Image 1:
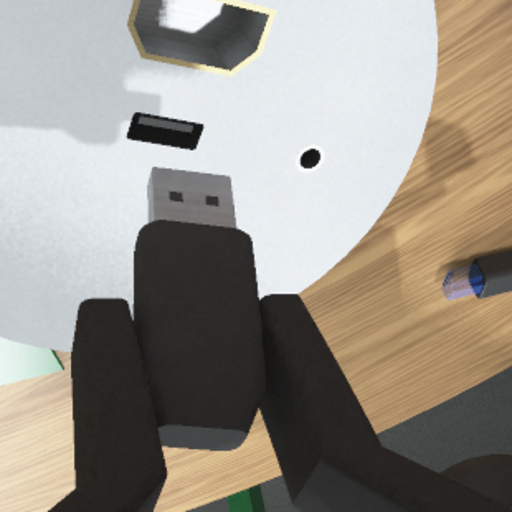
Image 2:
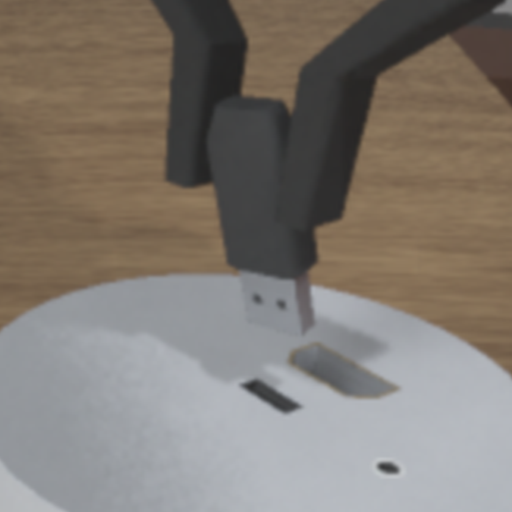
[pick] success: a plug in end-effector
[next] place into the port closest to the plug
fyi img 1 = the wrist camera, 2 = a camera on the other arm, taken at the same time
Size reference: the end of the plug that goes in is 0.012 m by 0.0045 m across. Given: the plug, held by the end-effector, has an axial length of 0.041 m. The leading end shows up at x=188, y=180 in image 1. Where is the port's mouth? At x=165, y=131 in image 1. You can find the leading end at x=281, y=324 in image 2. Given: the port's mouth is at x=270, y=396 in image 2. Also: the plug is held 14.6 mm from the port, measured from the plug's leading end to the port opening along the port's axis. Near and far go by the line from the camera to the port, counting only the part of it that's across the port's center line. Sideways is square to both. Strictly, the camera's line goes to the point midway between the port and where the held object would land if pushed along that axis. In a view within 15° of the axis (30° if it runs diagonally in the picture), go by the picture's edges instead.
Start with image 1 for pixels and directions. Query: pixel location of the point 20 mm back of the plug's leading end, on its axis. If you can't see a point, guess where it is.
x=195, y=291
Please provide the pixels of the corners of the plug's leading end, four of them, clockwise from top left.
x=152, y=165, x=231, y=174, x=223, y=195, x=146, y=186
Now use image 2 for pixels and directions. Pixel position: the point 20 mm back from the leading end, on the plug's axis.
x=266, y=221
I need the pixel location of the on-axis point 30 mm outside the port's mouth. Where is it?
x=293, y=242
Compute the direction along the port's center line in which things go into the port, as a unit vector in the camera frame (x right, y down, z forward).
[-0.18, 0.85, 0.50]
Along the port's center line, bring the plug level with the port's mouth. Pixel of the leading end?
x=270, y=396
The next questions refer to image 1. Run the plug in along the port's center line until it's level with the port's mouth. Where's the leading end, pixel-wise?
x=165, y=131
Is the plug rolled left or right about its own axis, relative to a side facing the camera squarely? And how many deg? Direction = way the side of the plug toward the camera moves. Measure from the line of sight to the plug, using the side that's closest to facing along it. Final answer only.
15° right
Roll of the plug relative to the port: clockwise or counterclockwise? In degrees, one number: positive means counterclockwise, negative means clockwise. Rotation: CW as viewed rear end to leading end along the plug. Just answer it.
9
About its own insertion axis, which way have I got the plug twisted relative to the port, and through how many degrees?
Counterclockwise, through 9 degrees.
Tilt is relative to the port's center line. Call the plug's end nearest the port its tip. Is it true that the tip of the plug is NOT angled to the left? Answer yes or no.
yes
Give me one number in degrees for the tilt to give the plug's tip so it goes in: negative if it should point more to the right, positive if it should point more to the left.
+15°
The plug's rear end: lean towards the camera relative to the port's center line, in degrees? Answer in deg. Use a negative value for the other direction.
-6
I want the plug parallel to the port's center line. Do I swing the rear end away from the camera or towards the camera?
towards
